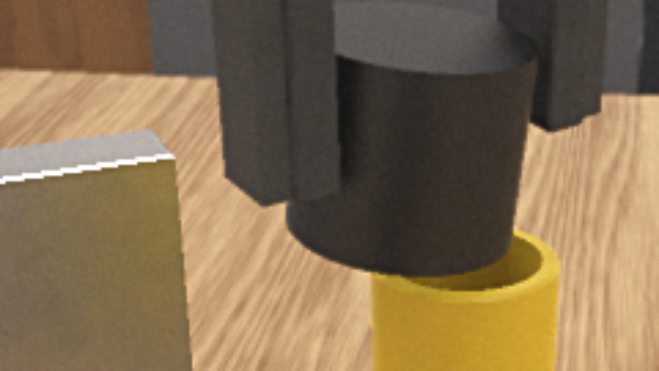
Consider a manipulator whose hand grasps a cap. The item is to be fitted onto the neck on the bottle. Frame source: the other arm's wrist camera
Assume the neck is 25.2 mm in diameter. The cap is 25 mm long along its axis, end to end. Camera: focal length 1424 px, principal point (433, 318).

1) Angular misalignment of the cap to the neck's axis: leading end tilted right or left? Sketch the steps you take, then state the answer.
Leading end at (398, 229)
20 mm back along its center line: (415, 78)
If it were straight, that would be at (397, 77)
The difference has a component of 17.6 px right
At about 8.24 px/mm, that's 17.6 / 8.24 = 2.1 mm
Its upper end leans asin(2.1 / 20) = 6° that way, so its leading end points left
So: left
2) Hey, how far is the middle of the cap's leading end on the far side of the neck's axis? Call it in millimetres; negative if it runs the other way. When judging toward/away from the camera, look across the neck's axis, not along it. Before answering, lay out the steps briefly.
Leading end at (398, 229), neck at (465, 257)
Gap along the axis ≈ 5.9 mm
Pushed straight on, it lands at (399, 271)
Its miss has a component of 13.6 px towards the camera
Scale that way ≈ 3.18 px/mm
Offset = 13.6 / 3.18 = 4.3 mm
So: -4.3
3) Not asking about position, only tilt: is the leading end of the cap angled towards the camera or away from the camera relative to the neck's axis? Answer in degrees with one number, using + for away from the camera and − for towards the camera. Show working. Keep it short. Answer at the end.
If it were straight, the cap would be seen about 67° from end-on
It's seen about 67° from end-on
Its upper end leans 67 - 67 = 0°
So: 0
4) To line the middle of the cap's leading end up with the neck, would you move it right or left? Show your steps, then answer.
Leading end at (398, 229), neck at (465, 257)
Gap along the axis ≈ 5.9 mm
Pushed straight on, it lands at (399, 271)
Its miss has a component of 65.7 px left
Scale that way ≈ 7.64 px/mm
Offset = 65.7 / 7.64 = 8.6 mm
So: right
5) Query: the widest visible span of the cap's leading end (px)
226 px
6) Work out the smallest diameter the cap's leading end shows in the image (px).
90 px
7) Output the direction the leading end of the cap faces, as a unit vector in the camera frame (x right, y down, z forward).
[-0.11, 0.89, 0.45]
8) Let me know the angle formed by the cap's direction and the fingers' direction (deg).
7°
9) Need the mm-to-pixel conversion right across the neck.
7.6
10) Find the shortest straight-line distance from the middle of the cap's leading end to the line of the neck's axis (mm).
9.6 mm
